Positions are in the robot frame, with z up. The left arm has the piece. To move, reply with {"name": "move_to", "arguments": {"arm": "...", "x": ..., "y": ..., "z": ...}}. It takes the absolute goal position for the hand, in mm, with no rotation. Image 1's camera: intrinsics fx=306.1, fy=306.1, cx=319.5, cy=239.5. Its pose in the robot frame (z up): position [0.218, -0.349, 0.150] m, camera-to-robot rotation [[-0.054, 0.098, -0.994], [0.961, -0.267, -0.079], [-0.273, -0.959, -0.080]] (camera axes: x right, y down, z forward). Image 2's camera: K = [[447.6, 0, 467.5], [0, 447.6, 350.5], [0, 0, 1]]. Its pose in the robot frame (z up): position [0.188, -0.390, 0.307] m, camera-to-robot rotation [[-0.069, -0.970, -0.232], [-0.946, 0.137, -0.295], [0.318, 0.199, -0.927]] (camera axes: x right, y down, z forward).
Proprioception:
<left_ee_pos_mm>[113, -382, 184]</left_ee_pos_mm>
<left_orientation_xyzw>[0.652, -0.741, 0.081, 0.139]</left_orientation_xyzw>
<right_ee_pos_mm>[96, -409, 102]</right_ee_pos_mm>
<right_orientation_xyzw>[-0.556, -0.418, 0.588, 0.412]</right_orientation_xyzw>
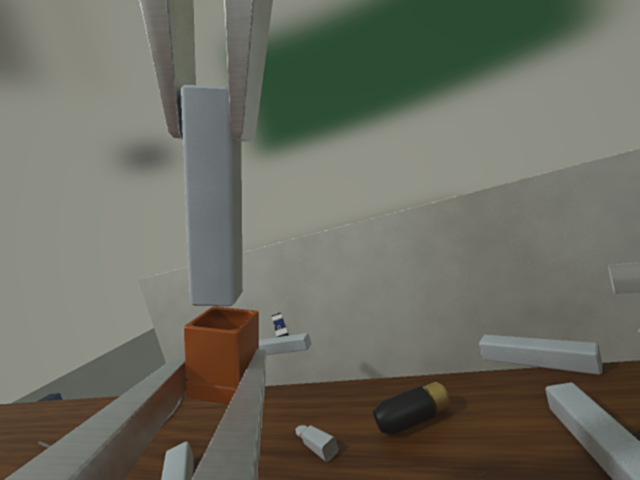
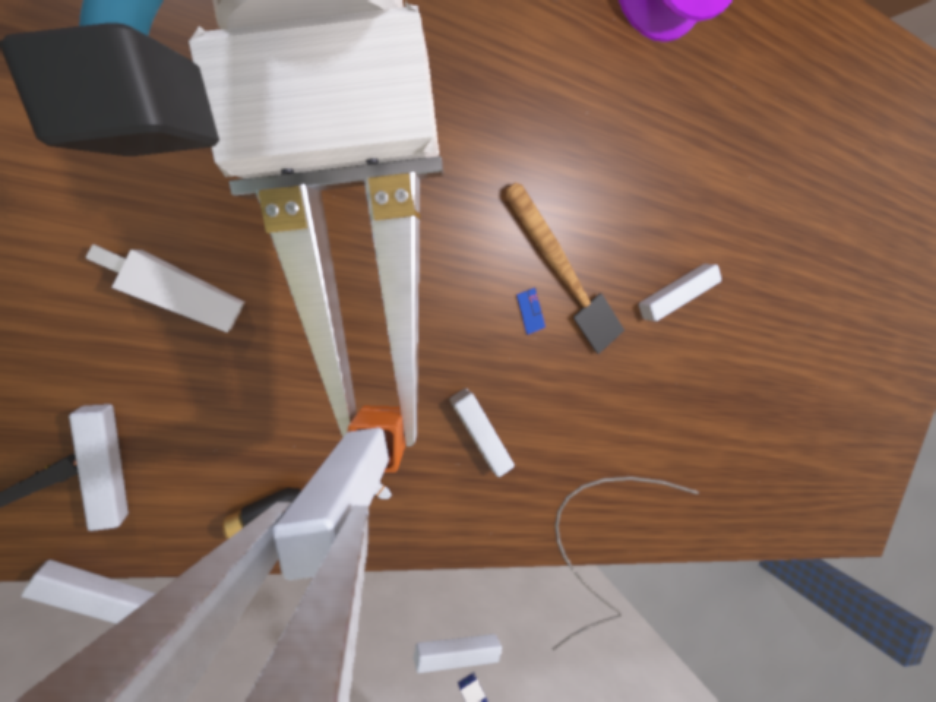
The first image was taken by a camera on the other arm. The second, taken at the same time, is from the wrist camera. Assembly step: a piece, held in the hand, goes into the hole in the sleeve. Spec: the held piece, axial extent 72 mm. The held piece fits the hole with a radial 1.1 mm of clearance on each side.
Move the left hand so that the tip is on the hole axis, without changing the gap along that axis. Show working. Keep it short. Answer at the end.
Now at [113, -382, 184]
Move by [-5, 0, 0]
x: 113 - 5 = 108
y: -382 + 0 = -382
z: 184 + 0 = 184
Final answer: {"name": "move_to", "arguments": {"arm": "left", "x": 108, "y": -382, "z": 184}}
